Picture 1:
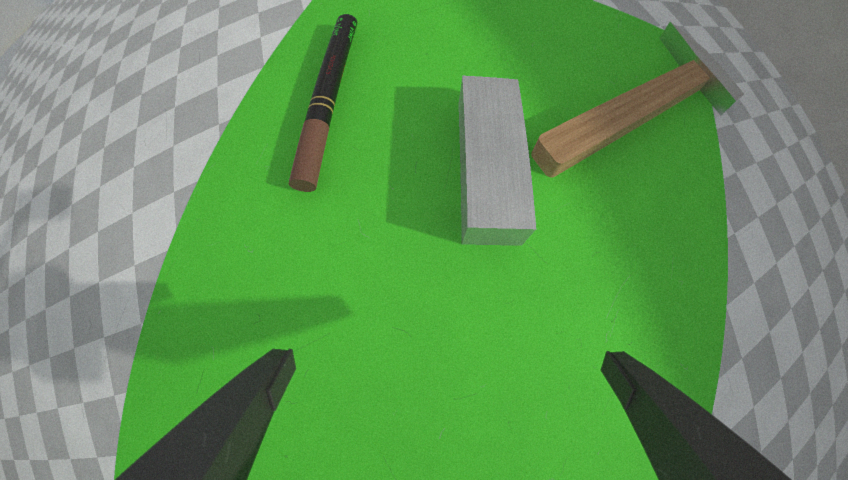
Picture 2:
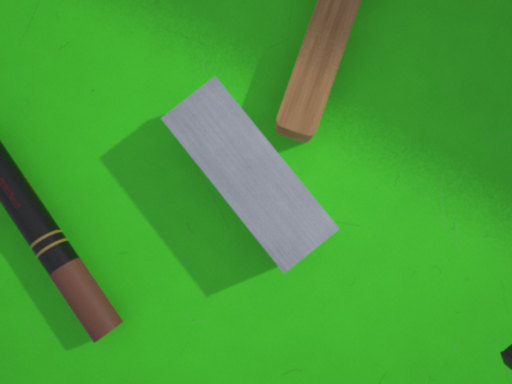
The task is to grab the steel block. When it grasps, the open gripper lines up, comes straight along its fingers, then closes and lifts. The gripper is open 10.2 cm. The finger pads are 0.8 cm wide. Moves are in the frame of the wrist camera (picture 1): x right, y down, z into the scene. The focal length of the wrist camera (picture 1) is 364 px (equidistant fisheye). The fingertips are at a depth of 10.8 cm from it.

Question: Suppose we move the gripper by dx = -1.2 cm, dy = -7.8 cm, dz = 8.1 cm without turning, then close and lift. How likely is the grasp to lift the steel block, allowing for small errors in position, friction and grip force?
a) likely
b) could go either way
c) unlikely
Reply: c

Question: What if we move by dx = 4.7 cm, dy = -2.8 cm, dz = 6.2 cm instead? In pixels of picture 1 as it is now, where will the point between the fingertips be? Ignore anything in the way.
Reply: (540, 264)

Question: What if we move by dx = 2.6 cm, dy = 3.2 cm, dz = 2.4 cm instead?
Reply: (511, 417)

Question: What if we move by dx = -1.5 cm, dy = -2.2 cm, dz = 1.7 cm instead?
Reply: (406, 291)

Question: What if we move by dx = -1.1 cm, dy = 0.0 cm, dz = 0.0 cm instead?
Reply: (419, 367)

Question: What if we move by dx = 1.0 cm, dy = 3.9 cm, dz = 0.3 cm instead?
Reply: (477, 461)

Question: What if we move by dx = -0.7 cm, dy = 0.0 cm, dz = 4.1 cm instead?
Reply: (428, 334)

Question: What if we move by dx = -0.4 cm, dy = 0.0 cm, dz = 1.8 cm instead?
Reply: (439, 350)
